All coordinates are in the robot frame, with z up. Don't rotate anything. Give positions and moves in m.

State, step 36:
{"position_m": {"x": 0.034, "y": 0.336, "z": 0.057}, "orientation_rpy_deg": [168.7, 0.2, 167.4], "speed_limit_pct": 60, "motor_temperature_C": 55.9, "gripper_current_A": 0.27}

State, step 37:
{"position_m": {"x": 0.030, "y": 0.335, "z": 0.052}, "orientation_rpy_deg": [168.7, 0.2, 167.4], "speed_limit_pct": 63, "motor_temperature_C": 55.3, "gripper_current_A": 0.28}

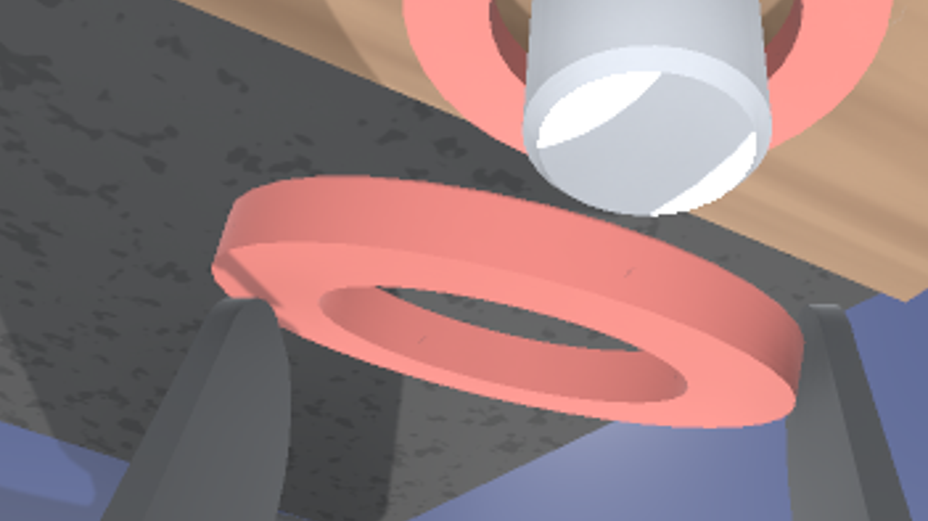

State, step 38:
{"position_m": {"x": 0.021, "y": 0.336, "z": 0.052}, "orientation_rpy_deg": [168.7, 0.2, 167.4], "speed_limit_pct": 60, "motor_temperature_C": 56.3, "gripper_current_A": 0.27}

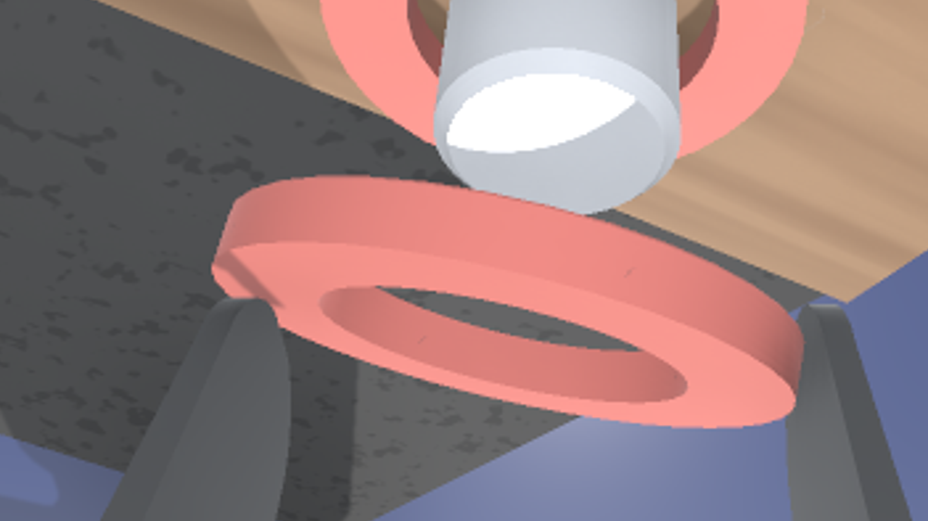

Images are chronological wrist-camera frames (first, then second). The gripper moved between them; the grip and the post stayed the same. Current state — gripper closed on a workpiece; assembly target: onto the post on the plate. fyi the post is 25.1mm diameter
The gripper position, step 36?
{"x": 0.034, "y": 0.336, "z": 0.057}

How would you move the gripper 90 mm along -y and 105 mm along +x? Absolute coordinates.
{"x": 0.126, "y": 0.246, "z": 0.052}
